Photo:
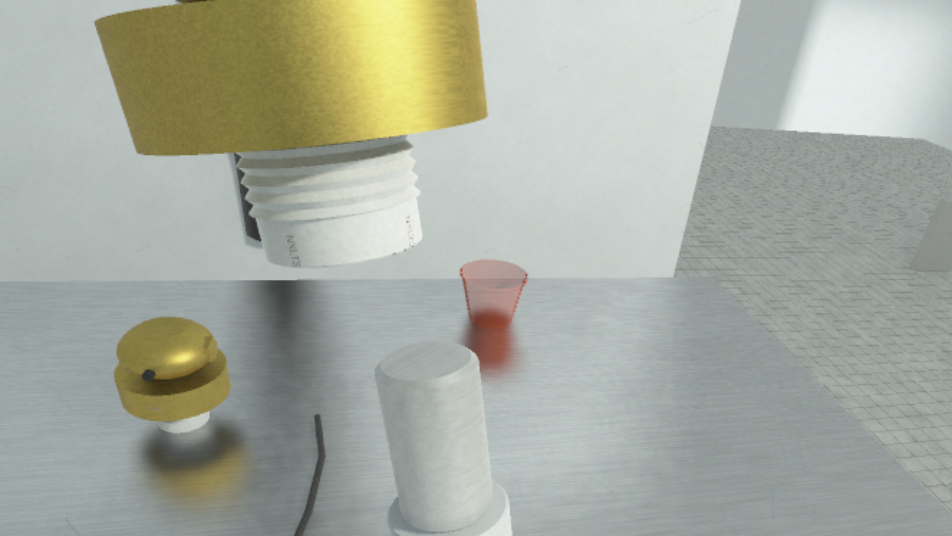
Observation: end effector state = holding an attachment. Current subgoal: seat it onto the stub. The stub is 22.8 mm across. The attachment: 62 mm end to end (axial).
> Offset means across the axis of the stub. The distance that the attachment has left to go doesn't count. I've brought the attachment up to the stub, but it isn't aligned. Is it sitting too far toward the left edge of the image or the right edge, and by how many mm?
The left edge, 11.6 mm
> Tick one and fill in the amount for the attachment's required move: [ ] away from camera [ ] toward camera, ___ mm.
Away from camera, 10.1 mm
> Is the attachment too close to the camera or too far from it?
Too close
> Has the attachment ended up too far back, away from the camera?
No
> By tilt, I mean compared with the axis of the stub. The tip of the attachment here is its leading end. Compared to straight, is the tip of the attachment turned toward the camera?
Yes
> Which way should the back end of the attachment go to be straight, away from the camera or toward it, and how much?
Toward the camera, 2 degrees.
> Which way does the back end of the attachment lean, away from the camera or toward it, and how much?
Away from the camera, 2 degrees.
